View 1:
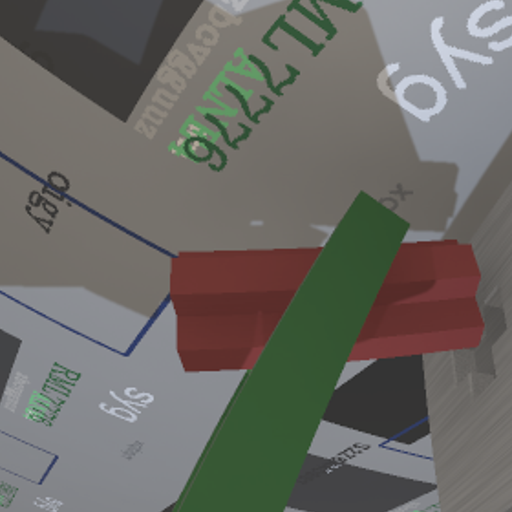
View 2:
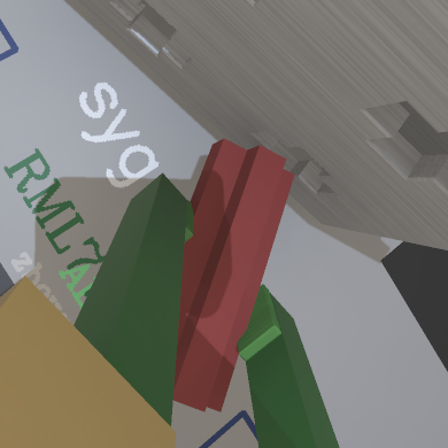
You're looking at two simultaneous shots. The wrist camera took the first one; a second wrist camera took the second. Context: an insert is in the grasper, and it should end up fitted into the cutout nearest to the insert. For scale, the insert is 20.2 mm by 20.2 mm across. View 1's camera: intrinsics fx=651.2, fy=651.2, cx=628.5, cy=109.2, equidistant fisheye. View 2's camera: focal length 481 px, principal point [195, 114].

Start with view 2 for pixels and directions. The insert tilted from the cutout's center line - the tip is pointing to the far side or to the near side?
far side
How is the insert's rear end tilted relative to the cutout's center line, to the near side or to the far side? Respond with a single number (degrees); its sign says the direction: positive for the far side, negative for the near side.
-4
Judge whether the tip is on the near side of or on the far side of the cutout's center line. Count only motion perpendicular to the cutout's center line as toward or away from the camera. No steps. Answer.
far side
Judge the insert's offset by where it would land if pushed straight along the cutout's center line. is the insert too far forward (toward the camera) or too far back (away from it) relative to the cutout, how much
too far back, 3.0 mm
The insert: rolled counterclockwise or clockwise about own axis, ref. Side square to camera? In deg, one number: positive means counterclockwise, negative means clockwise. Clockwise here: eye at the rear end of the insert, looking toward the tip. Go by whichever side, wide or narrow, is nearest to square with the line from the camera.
-22
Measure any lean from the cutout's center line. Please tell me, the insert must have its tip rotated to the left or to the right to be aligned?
To the right.
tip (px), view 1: [466, 291]
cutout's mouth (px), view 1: [475, 338]
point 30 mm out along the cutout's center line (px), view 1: [325, 307]
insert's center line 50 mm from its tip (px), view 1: [199, 310]
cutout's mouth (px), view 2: [293, 163]
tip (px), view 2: [253, 159]
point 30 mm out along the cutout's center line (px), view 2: [215, 265]
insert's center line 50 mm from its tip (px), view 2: [178, 372]
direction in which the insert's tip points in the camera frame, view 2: [0.36, -0.86, 0.37]
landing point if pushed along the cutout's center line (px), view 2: [263, 145]
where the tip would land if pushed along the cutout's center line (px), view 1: [487, 296]
